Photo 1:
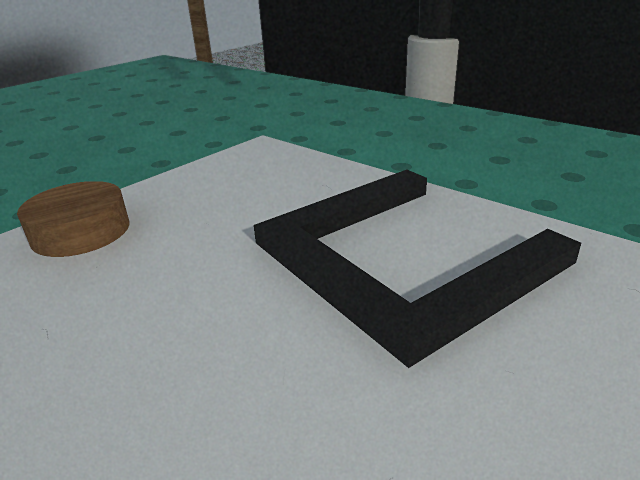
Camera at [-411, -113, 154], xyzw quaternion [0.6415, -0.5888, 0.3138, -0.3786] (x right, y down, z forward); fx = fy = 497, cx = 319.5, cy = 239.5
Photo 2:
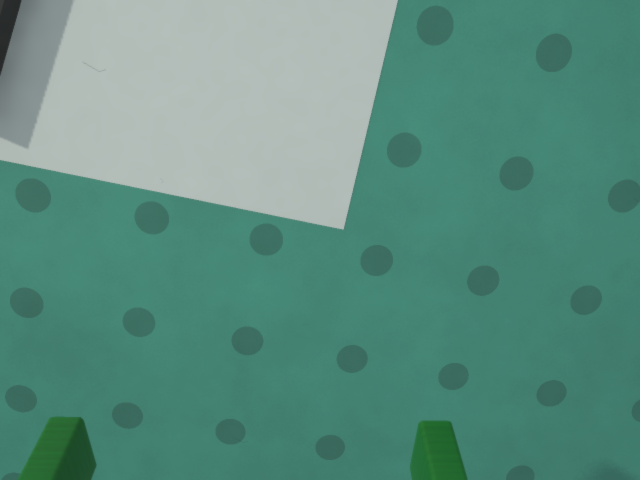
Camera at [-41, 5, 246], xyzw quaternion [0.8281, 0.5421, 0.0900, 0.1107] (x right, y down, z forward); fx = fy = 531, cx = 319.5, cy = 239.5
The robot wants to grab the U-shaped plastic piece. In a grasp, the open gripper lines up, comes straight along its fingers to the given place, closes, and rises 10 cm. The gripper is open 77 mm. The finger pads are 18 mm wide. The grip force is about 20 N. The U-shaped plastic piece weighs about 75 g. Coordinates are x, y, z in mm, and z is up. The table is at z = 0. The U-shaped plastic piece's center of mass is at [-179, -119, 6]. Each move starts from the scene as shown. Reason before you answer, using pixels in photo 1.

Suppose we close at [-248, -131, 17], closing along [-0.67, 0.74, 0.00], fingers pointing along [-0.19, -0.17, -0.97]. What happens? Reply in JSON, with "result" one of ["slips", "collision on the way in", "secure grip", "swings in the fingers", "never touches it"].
Open fingertips: [346, 361] and [479, 284]
Their height above the table: 17 mm
Way in: clear.
Between the pads: nothing. They close 2 mm short of it.
Answer: {"result": "never touches it"}

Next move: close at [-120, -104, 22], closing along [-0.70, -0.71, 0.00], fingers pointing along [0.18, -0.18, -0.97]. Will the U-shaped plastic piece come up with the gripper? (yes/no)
Open fingertips: [326, 162] and [410, 198]
Their height above the table: 22 mm
Way in: clear.
Between the pads: nothing. They close 8 mm short of it.
Answer: no

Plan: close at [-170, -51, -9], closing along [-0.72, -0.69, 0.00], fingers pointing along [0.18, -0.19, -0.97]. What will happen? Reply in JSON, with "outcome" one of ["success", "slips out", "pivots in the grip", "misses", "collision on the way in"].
Open fingertips: [240, 237] and [311, 292]
Their height above the table: -9 mm
Way in: a finger hits the U-shaped plastic piece at [309, 268].
Answer: {"outcome": "collision on the way in"}

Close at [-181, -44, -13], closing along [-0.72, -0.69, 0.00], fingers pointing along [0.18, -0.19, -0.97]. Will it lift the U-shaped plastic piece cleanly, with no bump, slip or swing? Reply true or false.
Open fingertips: [226, 250] and [296, 309]
Their height above the table: -13 mm
Way in: a finger hits the table at [276, 300].
Answer: false

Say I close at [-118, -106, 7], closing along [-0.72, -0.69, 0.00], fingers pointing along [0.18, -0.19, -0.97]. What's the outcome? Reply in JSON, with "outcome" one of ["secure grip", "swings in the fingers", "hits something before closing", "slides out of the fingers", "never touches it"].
Open fingertips: [330, 181] and [410, 220]
Their height above the table: 7 mm
Way in: clear.
The fingers overlap it by 8 mm from their tips.
Width at the pads: 19 mm
Once gripped, the pads press on it head-on.
Weight: about 75 g
Center of mass: [389, 251]
The pads can hold that.
Answer: {"outcome": "secure grip"}

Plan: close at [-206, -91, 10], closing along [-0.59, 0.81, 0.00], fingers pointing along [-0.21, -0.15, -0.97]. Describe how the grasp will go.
Open fingertips: [264, 297] and [394, 248]
Their height above the table: 10 mm
Way in: clear.
The fingers overlap it by 5 mm from their tips.
Width at the pads: 20 mm
Once gripped, the pads press on it about 10° from head-on.
Weight: about 75 g
Center of mass: [389, 251]
The pads can hold that.
Answer: It's held firmly, and lifts cleanly.

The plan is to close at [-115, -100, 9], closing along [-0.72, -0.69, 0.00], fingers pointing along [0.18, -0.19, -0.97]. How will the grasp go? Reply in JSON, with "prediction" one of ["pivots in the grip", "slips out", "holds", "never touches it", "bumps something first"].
Open fingertips: [323, 176] and [401, 214]
Their height above the table: 9 mm
Way in: clear.
The fingers overlap it by 6 mm from their tips.
Width at the pads: 19 mm
Once gripped, the pads press on it head-on.
Weight: about 75 g
Center of mass: [389, 251]
The pads can hold that.
Answer: {"prediction": "holds"}
